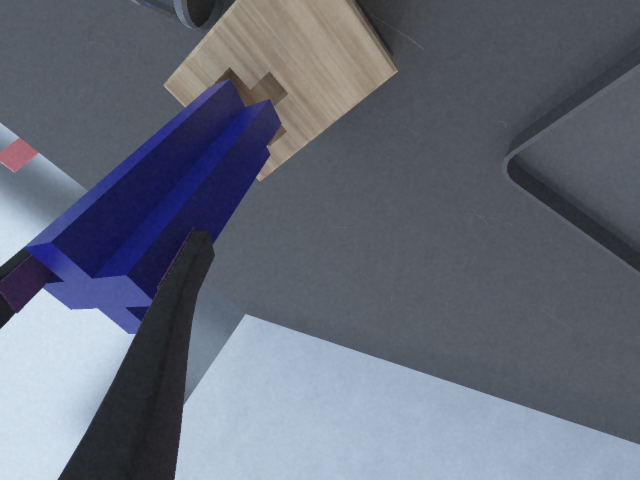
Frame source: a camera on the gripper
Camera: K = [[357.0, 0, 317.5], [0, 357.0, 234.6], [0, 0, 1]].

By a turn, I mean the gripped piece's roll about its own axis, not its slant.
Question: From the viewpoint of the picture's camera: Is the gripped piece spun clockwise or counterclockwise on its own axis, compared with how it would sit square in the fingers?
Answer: Counterclockwise

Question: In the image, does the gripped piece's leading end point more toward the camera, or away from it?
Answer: Away
